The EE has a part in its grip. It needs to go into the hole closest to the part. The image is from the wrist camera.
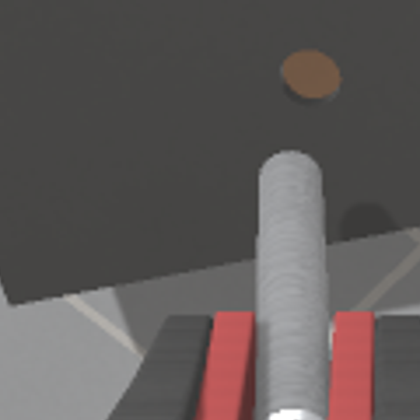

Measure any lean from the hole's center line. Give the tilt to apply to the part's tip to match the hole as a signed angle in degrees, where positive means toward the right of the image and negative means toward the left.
+9°
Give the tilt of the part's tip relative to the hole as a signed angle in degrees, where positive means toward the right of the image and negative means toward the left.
-9°
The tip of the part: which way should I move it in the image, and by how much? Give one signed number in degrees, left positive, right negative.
-9°
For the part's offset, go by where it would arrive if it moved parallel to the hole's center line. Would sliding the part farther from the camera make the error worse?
Yes
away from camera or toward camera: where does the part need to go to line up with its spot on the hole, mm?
toward camera, 3 mm
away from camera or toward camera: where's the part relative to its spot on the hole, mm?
away from camera, 3 mm
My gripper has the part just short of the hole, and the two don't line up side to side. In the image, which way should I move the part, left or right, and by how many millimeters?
Left, 1 mm
